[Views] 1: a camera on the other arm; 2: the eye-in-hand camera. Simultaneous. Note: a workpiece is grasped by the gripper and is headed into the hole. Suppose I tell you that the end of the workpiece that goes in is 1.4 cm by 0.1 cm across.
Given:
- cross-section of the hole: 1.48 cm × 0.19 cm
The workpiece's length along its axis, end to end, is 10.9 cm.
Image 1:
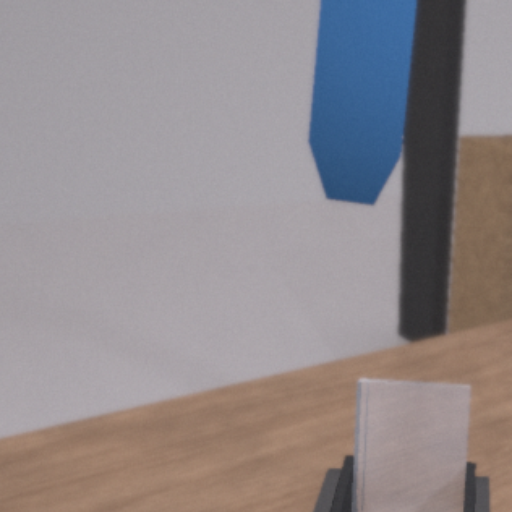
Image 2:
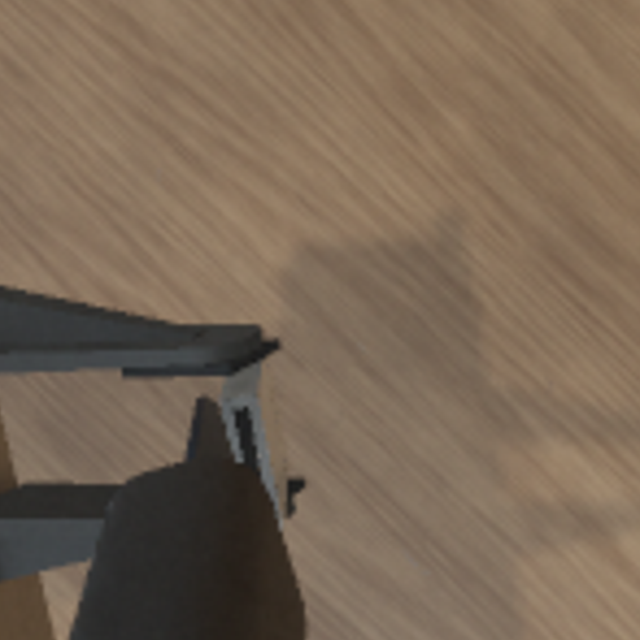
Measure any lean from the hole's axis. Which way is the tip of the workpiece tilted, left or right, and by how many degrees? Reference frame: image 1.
Left, 3 degrees
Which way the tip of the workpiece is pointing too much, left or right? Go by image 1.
It points too much to the left.
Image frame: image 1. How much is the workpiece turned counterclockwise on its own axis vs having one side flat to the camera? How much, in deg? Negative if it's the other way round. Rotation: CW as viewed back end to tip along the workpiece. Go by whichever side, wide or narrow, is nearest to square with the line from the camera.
-4
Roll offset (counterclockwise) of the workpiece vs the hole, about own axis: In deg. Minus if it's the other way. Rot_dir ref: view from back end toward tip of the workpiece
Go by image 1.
6
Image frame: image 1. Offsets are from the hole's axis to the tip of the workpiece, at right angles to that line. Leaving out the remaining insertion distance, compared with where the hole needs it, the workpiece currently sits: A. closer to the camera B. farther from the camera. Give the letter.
B
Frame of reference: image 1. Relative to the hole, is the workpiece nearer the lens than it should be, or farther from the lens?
Farther
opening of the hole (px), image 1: [415, 383]
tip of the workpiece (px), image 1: [350, 202]
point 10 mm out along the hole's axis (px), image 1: [418, 319]
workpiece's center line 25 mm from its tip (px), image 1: [366, 33]
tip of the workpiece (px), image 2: [225, 435]
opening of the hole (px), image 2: [252, 467]
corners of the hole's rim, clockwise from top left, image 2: [232, 409], [248, 406], [270, 523], [255, 525]
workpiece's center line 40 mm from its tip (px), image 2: [204, 583]
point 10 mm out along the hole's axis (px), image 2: [248, 491]
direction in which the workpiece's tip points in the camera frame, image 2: [-0.03, -0.41, 0.91]
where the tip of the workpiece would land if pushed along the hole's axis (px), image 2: [237, 374]
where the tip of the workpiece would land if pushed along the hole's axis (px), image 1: [342, 378]
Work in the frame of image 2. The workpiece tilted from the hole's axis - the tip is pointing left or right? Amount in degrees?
left, 1°
